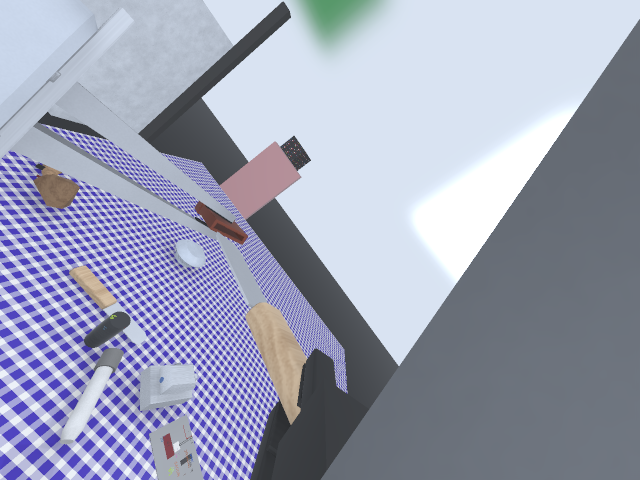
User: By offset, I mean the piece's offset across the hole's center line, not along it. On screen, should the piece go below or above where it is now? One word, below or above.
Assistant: below

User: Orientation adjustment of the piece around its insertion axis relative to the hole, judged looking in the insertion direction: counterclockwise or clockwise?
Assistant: counterclockwise

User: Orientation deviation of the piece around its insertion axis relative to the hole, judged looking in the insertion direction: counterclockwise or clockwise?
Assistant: clockwise

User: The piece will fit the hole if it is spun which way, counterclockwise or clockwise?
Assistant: counterclockwise

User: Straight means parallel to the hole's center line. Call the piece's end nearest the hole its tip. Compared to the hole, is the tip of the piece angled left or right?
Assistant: Right.

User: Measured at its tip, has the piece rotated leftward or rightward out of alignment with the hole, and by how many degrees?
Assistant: Rightward, 2°

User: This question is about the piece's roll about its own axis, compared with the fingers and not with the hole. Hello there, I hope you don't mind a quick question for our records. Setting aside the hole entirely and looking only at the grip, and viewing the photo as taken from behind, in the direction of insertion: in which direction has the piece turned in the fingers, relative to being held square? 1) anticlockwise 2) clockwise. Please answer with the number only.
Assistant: 2

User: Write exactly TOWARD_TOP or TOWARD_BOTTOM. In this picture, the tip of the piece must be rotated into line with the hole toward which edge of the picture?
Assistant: TOWARD_BOTTOM

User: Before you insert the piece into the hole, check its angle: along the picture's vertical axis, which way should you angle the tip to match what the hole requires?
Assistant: Down

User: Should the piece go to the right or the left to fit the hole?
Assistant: It should go to the right.

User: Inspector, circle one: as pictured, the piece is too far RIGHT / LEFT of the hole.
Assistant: Left
